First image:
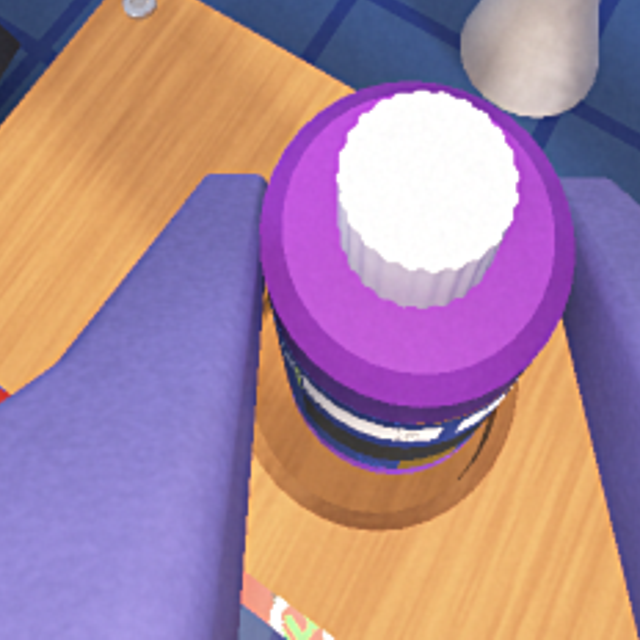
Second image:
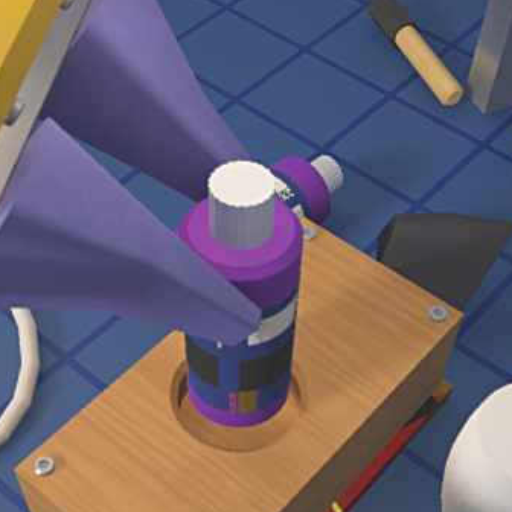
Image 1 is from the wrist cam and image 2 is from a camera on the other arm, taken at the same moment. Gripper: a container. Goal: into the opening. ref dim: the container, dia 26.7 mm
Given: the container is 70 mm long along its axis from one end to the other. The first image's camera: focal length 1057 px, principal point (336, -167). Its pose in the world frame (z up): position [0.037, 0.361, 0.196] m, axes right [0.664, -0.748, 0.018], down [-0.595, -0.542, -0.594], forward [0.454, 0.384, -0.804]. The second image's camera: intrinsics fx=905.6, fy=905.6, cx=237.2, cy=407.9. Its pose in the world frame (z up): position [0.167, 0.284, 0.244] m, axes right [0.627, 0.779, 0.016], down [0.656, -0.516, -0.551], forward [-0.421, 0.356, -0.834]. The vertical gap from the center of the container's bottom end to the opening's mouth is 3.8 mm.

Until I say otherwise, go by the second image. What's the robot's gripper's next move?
It's lined up and straight, so slide it straight in.
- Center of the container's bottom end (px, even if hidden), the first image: (390, 354)
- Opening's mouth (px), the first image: (375, 360)
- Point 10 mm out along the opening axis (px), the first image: (378, 344)
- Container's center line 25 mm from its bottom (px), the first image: (399, 311)
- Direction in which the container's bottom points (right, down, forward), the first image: [0.00, 0.59, 0.81]
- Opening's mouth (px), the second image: (239, 392)
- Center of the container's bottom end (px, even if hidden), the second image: (238, 389)
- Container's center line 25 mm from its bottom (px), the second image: (239, 328)
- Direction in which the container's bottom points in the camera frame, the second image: [-0.01, 0.57, 0.82]
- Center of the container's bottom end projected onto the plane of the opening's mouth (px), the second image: (238, 397)
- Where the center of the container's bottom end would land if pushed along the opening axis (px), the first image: (388, 360)
